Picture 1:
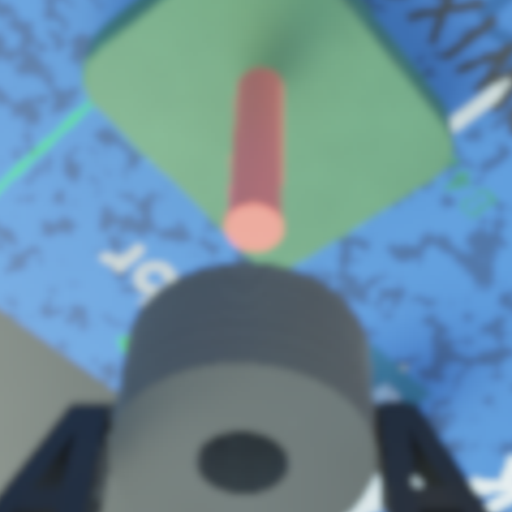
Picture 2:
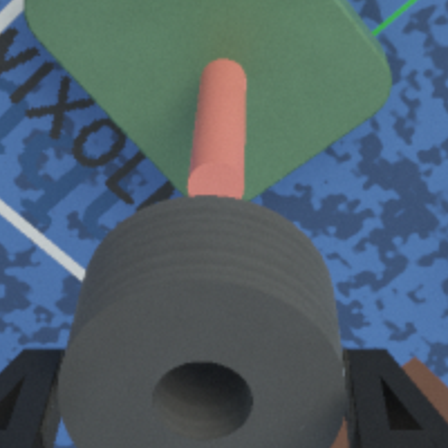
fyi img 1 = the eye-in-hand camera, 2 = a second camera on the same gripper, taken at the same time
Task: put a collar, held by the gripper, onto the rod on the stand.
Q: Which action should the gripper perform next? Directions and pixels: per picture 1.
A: It's lined up and straight, so push it straight on.
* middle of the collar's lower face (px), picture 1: [248, 357]
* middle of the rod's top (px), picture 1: [254, 228]
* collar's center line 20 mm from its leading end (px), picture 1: [242, 460]
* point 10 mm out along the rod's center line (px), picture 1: [252, 264]
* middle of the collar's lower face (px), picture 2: [208, 304]
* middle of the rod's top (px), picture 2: [215, 187]
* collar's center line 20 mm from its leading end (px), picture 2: [202, 398]
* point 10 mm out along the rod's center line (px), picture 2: [213, 216]
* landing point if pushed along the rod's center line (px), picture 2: [216, 192]
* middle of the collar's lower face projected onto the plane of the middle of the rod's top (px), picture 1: [253, 223]
